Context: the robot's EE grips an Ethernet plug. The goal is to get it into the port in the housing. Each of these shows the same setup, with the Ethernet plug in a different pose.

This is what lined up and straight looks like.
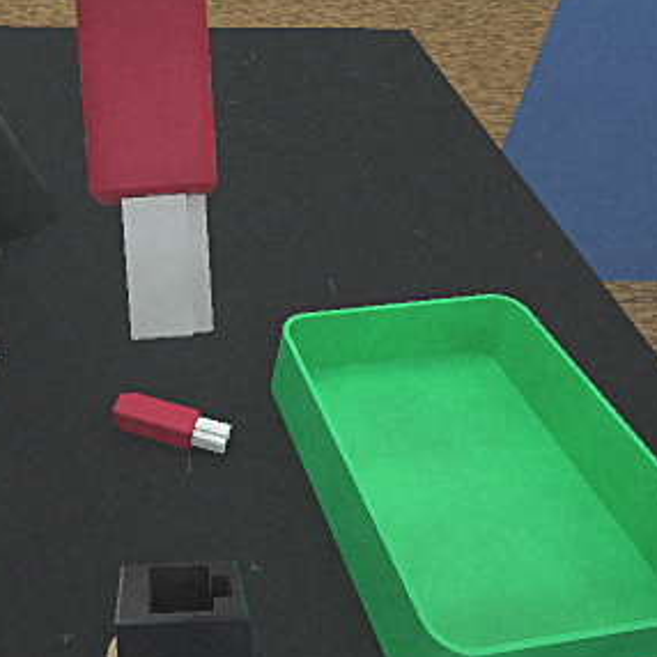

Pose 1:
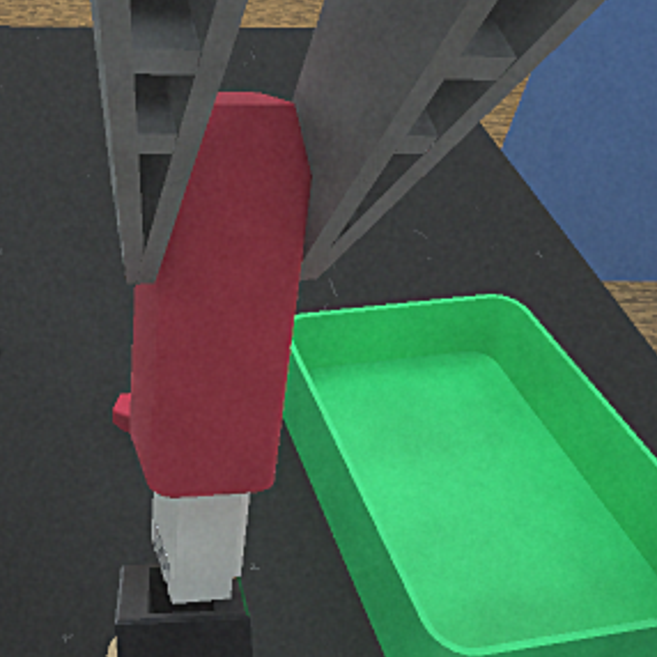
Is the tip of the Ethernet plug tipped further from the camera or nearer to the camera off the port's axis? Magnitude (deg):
17° further

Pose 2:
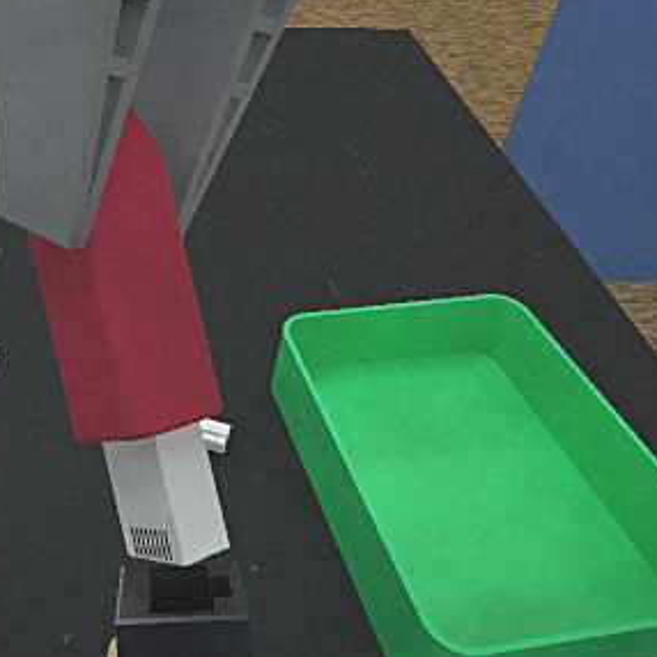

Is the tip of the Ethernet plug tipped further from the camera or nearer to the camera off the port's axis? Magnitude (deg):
7° nearer

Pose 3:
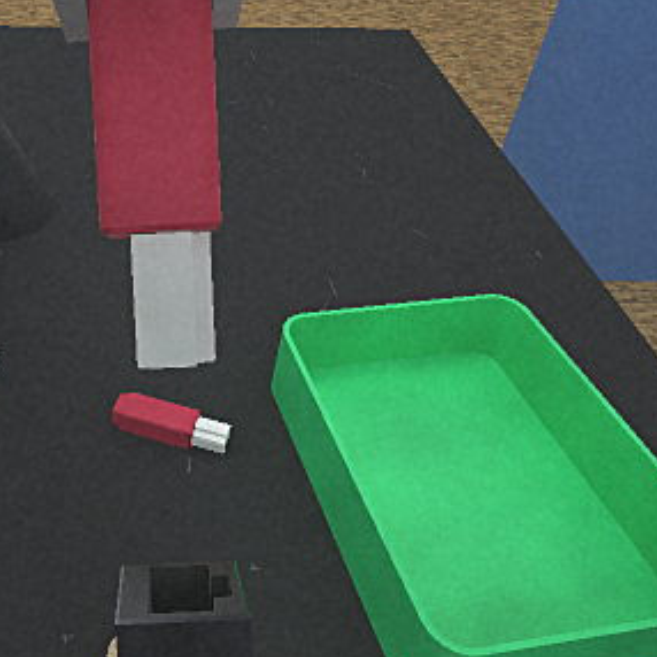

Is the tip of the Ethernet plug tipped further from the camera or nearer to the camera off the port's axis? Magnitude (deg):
1° nearer

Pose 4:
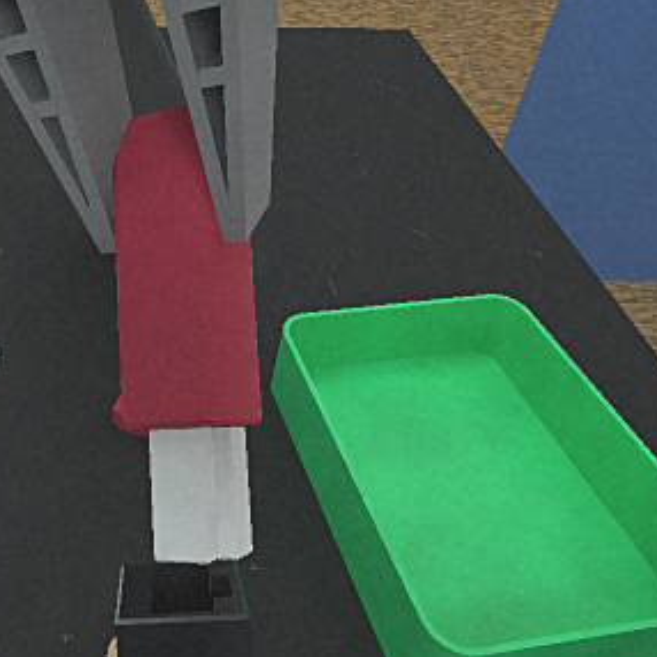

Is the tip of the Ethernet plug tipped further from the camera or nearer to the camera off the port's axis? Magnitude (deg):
13° nearer

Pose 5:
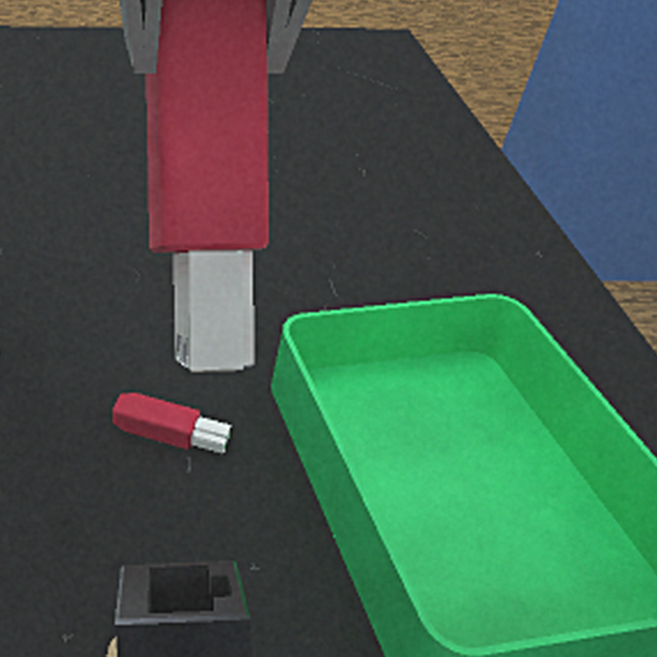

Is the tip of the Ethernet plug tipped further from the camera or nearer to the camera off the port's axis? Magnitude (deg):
1° nearer

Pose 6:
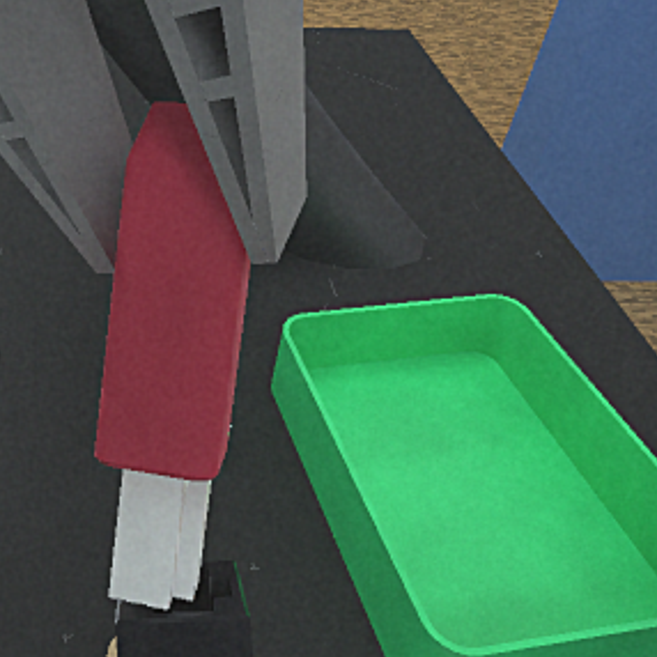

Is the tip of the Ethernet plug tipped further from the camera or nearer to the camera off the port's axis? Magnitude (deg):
1° further

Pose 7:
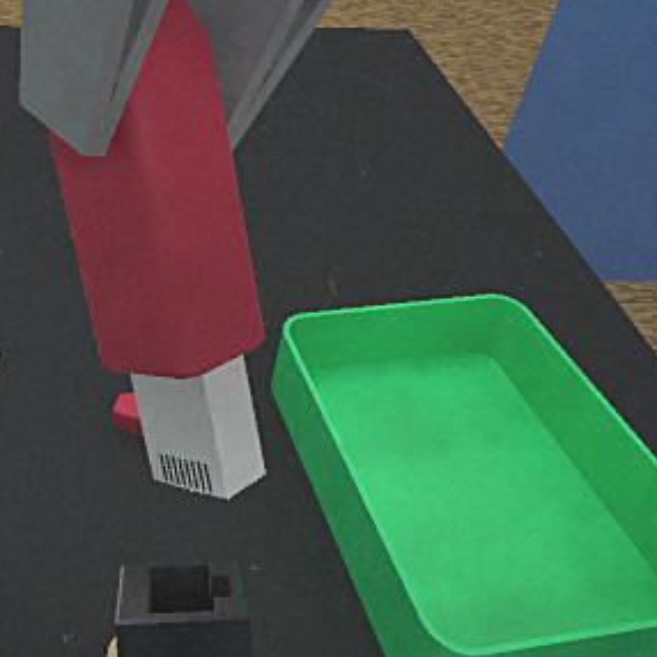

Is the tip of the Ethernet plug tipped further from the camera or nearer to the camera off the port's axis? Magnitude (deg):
8° further
